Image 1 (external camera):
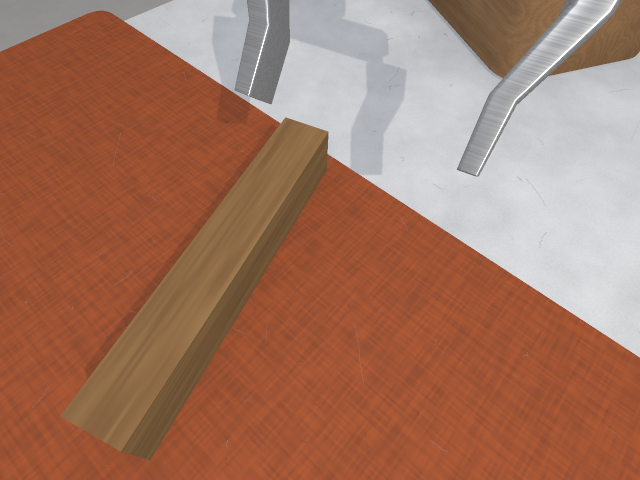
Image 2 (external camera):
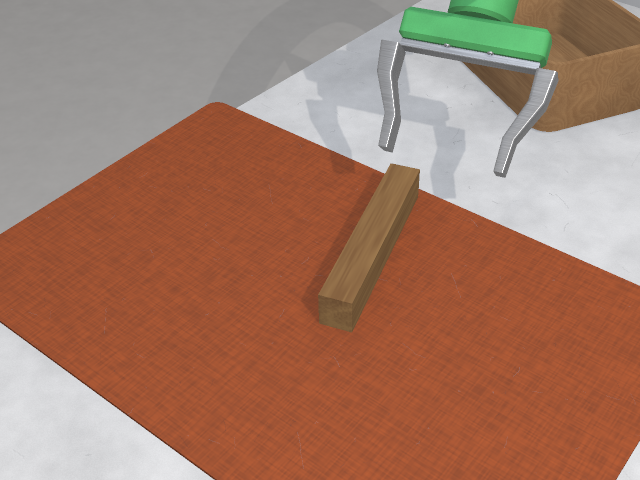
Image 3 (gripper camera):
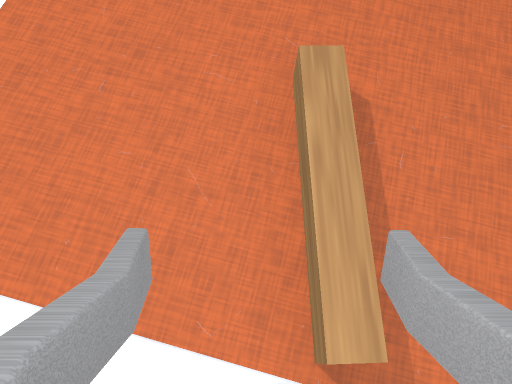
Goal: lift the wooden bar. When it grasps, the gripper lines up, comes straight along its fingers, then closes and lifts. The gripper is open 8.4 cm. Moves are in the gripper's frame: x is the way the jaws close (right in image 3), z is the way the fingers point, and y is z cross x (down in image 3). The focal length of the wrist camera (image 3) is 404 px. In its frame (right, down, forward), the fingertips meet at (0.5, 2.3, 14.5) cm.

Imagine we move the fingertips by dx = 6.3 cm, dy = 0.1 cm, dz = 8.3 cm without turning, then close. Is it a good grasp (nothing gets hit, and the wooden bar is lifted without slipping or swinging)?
Yes.
